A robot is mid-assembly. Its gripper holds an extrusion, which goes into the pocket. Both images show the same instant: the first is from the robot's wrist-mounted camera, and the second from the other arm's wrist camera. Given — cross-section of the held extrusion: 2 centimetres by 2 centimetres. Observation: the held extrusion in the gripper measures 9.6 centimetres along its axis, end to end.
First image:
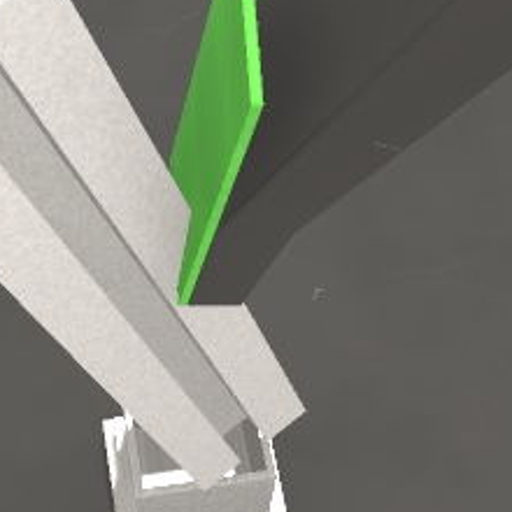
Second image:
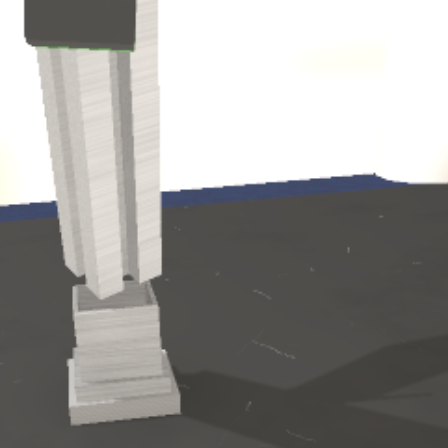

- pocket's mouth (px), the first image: (194, 424)
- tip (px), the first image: (217, 409)
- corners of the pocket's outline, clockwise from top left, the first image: (126, 381), (244, 362), (266, 470), (143, 488)
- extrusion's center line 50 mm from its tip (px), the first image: (103, 259)
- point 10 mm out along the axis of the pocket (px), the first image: (194, 398)
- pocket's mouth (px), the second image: (113, 295)
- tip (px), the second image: (112, 269)
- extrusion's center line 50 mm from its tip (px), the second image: (99, 88)
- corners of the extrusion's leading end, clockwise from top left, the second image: (65, 264), (124, 241), (161, 274), (100, 299)
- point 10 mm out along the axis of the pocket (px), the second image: (109, 260)
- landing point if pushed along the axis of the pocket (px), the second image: (114, 290)
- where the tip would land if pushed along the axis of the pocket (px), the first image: (216, 425)
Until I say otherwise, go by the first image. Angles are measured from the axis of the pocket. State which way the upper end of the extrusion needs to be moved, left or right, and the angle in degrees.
Right, 17 degrees
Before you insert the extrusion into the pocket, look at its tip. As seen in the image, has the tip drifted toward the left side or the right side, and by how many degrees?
The right side, 17 degrees
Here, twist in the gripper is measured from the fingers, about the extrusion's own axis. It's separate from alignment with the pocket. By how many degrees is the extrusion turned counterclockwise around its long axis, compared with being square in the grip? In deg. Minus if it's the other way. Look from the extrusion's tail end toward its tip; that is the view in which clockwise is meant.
32
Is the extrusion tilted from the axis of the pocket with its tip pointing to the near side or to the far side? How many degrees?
far side, 4°
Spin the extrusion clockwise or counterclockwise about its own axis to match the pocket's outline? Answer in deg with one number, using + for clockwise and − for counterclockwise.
26
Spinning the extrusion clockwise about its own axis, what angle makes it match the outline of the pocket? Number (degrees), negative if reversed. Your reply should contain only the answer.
26
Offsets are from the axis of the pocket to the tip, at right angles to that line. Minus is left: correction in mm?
-3.7 mm
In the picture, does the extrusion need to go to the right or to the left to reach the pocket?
It needs to go to the left.
